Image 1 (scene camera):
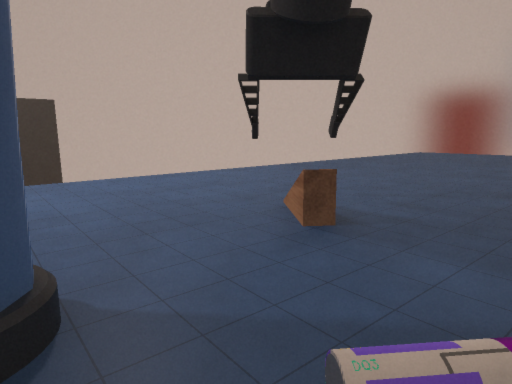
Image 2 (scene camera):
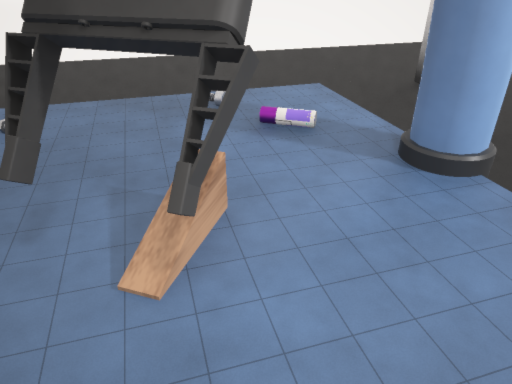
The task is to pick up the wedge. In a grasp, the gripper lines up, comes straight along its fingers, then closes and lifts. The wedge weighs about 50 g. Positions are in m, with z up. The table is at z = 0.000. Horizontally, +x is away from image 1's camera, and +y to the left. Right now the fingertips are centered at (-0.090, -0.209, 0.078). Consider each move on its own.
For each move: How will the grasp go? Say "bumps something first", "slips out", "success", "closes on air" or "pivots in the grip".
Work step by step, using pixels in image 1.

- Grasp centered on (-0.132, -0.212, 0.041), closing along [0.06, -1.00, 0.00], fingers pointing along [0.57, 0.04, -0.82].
Open fingertips: (261, 170) and (339, 168)
Their height above the table: 0.041 m
Way in: clear.
Between the pads: nothing. They close 0.023 m to the side of it.
Answer: closes on air

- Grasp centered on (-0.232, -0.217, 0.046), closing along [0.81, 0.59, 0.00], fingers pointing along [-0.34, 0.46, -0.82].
Open fingertips: (287, 171) and (366, 181)
Their height above the table: 0.046 m
Way in: clear.
The fingers overlap it by 0.008 m from their tips.
They meet a corner or a slope.
That's too steep for friction to hold.
Answer: slips out

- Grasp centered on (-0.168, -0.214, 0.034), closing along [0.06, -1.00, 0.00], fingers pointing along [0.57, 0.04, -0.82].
Open fingertips: (263, 181) and (348, 179)
Their height above the table: 0.034 m
Way in: clear.
The fingers overlap it by 0.002 m from their tips.
Width at the pads: 0.028 m
Once gripped, the pads press on it head-on.
Weight: about 50 g
Center of mass: (309, 198)
The pads can hold that.
Answer: success
